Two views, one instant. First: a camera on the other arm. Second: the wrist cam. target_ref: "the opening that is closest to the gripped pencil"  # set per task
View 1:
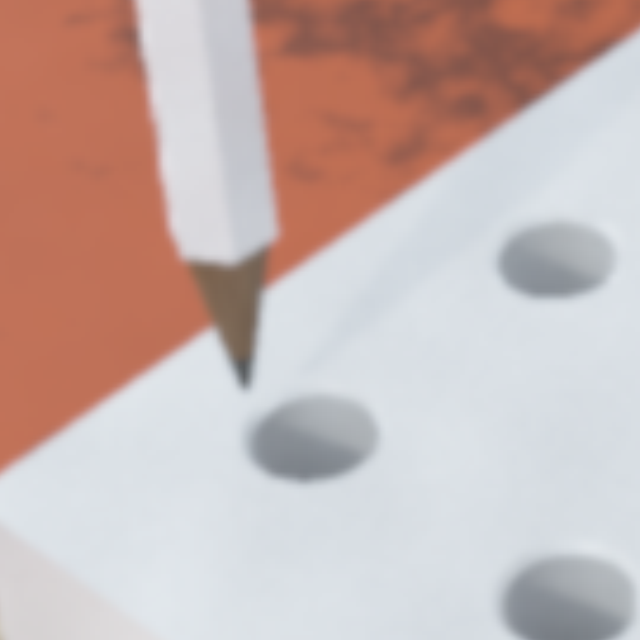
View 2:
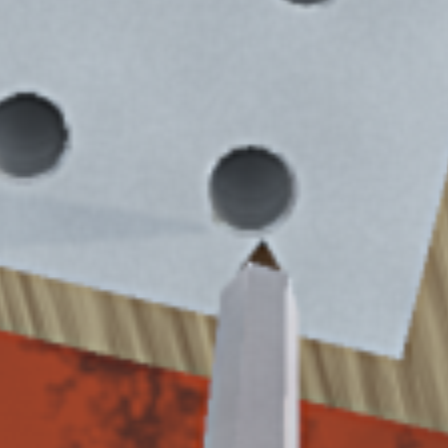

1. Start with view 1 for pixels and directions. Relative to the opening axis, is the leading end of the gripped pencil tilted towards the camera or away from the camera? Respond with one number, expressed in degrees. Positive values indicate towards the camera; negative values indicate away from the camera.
+2

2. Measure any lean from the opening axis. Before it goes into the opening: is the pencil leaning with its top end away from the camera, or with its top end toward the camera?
away

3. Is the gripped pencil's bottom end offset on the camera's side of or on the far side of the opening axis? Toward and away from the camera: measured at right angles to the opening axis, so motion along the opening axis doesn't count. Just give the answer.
Far side

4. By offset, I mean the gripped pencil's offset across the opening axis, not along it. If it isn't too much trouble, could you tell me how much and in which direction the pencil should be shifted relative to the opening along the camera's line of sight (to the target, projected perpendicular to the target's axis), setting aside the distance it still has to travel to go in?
1.8 mm toward the camera
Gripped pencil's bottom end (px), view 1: x=245, y=387
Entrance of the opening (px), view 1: x=313, y=431
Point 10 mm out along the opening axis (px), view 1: x=297, y=326
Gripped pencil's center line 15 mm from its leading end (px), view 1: x=222, y=219
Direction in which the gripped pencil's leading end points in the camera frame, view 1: [0.06, 0.80, 0.60]
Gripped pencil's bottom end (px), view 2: x=262, y=244
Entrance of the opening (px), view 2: x=250, y=190
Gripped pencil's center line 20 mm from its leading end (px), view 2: x=257, y=327
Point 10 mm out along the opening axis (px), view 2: x=250, y=225
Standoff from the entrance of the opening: 3.6 mm
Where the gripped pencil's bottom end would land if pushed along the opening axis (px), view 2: x=262, y=231
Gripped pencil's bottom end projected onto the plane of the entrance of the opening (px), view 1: x=252, y=424

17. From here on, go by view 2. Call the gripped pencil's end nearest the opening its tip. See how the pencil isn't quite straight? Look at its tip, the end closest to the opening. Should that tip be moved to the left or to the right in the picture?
Left

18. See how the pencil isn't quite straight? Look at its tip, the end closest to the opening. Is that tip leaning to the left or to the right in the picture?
Right

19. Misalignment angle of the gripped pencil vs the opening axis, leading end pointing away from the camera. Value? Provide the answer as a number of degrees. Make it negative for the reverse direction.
0

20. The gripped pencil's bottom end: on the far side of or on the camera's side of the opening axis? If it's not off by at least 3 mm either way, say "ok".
Far side
